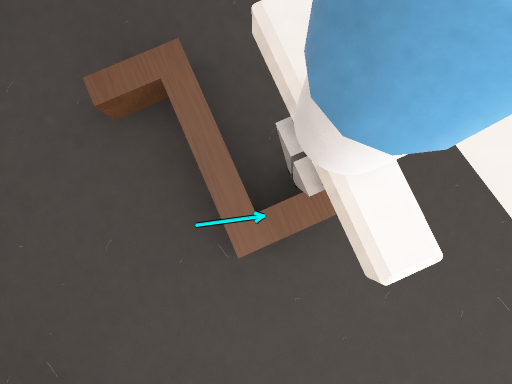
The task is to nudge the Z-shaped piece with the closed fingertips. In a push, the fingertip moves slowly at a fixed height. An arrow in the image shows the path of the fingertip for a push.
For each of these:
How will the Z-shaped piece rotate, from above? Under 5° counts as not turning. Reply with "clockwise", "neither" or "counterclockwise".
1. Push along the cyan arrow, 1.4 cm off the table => counterclockwise
